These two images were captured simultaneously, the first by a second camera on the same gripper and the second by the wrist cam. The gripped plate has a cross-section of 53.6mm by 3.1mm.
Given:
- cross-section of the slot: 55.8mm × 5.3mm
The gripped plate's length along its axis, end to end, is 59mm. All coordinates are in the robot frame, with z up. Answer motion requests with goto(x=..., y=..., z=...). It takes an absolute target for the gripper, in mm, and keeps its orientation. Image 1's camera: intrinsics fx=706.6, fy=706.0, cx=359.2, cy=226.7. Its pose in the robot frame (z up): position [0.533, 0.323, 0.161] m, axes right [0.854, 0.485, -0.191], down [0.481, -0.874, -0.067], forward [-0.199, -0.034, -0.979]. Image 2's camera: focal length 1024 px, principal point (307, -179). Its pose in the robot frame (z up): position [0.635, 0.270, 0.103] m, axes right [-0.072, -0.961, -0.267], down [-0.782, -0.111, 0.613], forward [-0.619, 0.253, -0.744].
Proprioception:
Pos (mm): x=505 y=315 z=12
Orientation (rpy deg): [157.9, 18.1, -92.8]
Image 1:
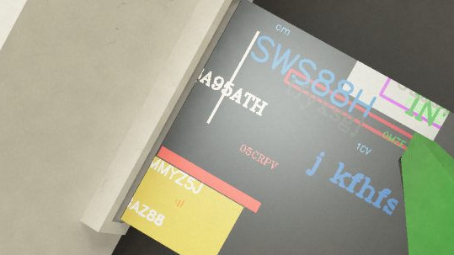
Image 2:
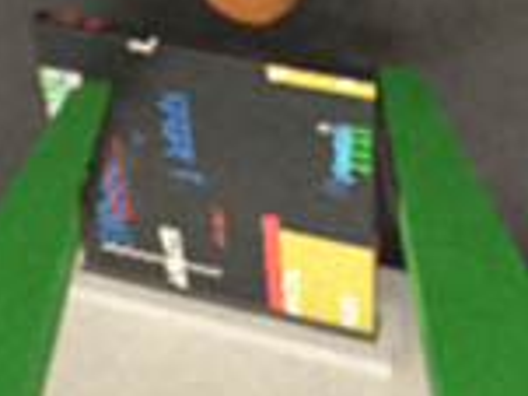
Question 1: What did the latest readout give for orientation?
[157.9, 18.1, -92.8]

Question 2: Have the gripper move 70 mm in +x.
goto(x=575, y=315, z=12)
